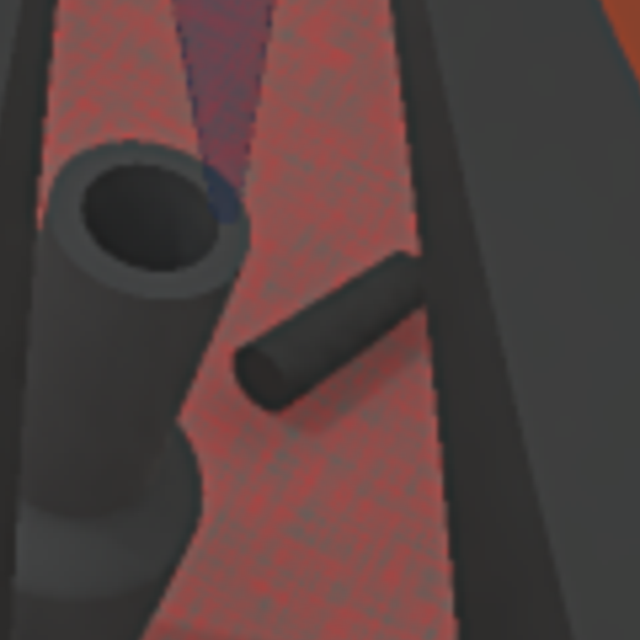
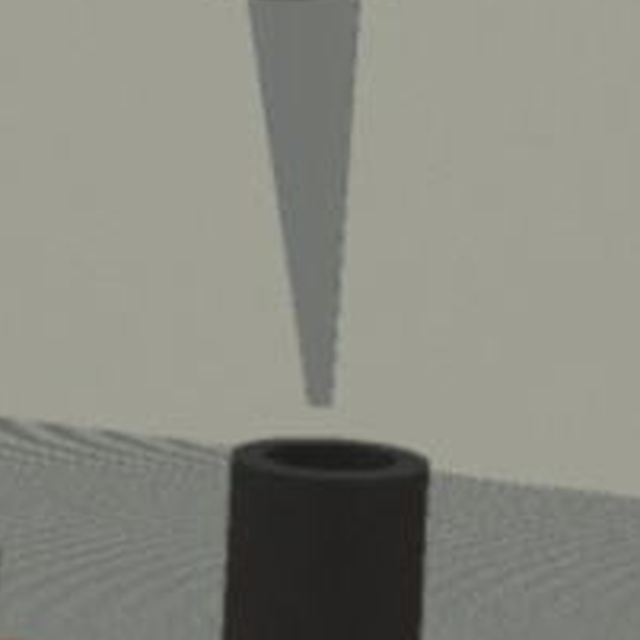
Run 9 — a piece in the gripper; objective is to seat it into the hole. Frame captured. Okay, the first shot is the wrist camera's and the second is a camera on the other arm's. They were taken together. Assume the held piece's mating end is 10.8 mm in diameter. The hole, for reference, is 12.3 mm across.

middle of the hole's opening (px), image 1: [150, 216]
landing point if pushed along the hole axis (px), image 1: [209, 256]
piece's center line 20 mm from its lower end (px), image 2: [311, 180]
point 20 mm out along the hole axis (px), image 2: [340, 236]
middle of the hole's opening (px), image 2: [330, 457]

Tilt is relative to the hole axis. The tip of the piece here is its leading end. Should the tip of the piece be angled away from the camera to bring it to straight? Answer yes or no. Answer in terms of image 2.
yes

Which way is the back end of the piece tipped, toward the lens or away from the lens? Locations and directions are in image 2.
Away from the lens

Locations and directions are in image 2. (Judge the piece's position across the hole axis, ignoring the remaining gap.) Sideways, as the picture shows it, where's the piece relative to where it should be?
Too far left
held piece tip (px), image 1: [226, 214]
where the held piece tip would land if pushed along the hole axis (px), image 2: [317, 471]
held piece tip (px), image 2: [320, 405]

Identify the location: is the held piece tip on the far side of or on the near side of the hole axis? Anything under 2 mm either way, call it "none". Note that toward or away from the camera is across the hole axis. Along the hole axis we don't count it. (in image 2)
near side

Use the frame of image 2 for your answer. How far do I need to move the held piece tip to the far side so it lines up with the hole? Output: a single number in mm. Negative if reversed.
6.3

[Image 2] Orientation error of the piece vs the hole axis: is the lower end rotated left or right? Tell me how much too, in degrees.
right, 5°

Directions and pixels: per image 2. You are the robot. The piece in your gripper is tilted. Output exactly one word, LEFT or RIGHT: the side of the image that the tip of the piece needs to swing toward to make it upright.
LEFT

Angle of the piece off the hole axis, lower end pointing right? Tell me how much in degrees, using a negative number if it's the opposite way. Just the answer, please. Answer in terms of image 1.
14

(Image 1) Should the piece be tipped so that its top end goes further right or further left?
right

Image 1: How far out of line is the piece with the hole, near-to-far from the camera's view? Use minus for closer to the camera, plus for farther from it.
-2.1 mm

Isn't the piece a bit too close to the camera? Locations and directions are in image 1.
Yes
